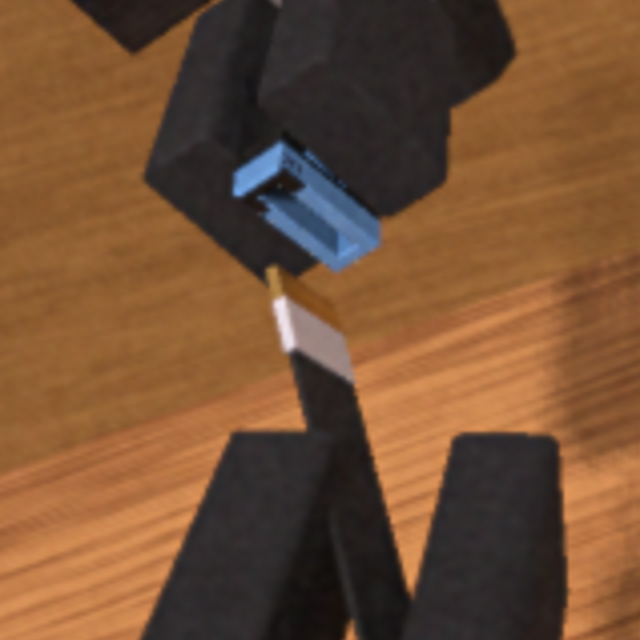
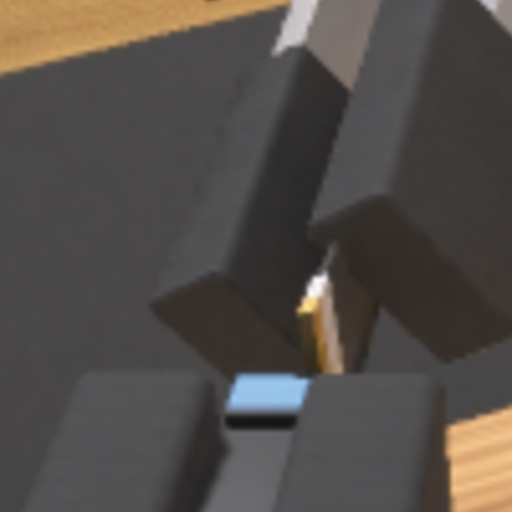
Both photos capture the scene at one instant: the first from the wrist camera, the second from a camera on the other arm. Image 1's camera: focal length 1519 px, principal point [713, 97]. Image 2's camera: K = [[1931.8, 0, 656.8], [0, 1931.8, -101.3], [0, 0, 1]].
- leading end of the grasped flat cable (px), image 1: [301, 287]
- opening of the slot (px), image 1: [308, 222]
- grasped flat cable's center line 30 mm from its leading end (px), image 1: [367, 550]
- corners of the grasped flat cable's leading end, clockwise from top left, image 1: [266, 270], [276, 264], [335, 304], [325, 309]
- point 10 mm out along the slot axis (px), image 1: [305, 288]
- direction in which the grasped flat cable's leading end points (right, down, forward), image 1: [-0.36, -0.71, 0.60]
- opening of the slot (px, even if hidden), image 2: [289, 462]
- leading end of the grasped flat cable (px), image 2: [315, 375]
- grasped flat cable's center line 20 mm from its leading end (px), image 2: [343, 299]
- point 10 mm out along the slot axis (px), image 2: [314, 383]
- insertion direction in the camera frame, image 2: [-0.02, 0.36, -0.93]
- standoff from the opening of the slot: 10 mm
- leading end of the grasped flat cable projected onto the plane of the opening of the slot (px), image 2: [289, 456]
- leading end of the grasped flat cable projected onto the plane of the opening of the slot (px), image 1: [305, 219]
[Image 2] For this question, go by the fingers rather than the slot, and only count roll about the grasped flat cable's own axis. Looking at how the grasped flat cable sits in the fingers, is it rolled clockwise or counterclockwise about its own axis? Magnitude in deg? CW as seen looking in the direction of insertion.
counterclockwise, 22°
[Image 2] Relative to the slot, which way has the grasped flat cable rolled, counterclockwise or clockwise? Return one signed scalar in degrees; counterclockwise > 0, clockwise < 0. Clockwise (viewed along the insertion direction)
-7
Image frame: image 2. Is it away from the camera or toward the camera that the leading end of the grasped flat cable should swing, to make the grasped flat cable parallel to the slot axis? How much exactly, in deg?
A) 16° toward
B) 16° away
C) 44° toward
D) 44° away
B
